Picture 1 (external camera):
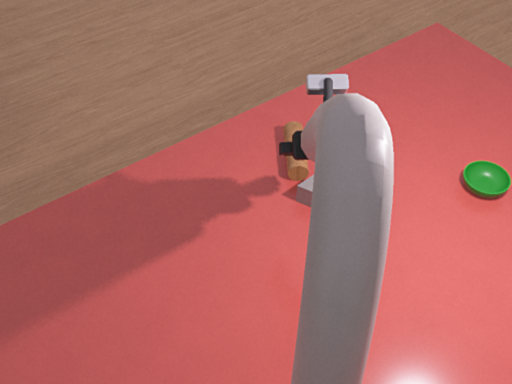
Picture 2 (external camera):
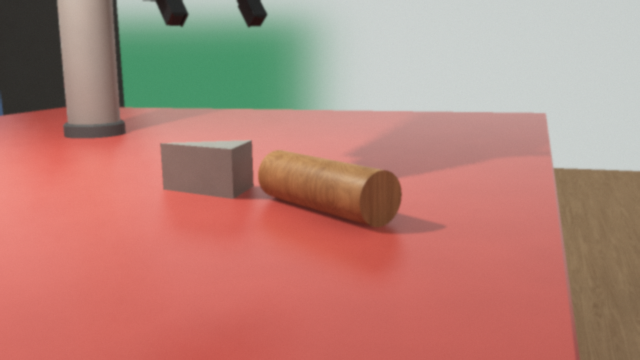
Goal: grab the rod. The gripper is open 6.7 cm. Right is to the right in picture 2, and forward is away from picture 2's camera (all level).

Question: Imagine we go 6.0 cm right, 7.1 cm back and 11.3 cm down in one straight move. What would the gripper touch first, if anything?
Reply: Nothing
